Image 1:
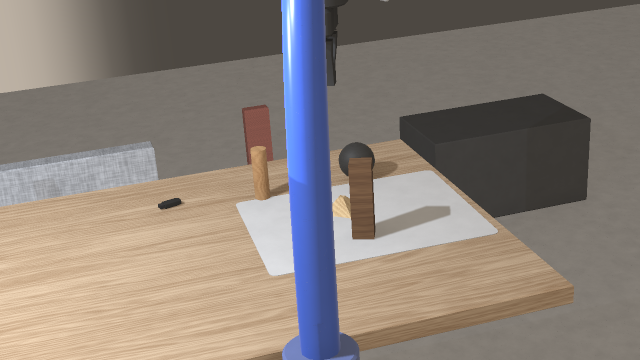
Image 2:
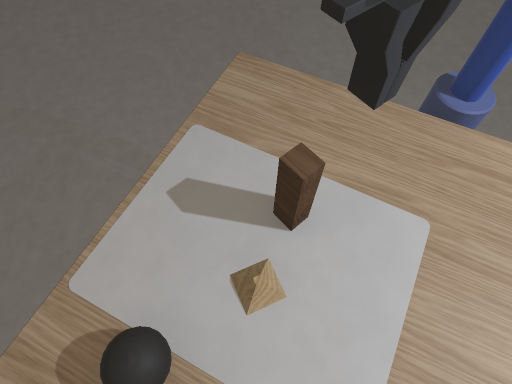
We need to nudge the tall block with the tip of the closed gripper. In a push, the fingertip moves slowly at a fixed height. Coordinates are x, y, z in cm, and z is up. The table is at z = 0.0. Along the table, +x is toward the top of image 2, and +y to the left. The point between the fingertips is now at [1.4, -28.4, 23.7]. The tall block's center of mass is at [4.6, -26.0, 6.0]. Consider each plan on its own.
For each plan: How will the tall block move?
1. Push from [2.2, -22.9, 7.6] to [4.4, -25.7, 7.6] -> It starts to tip over.
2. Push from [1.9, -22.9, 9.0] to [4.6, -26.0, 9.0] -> It starts to tip over.
